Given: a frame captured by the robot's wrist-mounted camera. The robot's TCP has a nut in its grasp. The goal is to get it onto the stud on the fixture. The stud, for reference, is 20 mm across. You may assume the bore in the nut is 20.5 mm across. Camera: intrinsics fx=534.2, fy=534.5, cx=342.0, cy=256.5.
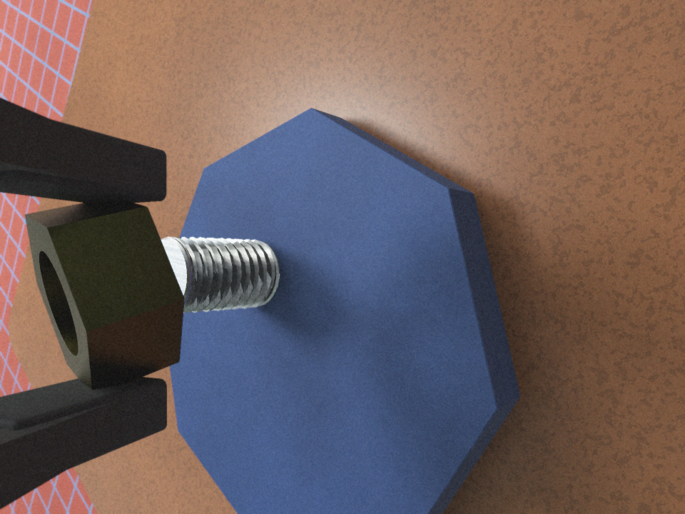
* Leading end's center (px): (147, 277)
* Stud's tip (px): (165, 275)
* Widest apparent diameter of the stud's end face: 72 px
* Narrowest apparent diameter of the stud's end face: 41 px
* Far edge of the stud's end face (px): (145, 276)
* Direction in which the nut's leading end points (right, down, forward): [0.76, -0.27, 0.59]
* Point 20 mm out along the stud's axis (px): (84, 277)
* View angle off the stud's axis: 57.2°
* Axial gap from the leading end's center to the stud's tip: 16 mm
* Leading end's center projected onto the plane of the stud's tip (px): (210, 275)

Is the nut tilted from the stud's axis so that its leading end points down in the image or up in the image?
Up

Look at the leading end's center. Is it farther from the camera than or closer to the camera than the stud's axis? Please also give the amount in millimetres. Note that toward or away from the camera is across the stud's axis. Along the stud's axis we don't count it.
Closer, 18 mm

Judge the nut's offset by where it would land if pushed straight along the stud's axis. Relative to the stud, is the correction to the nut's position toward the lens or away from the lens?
Away from the lens

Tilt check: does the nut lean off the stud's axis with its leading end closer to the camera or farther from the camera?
Closer
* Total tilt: 20.5°
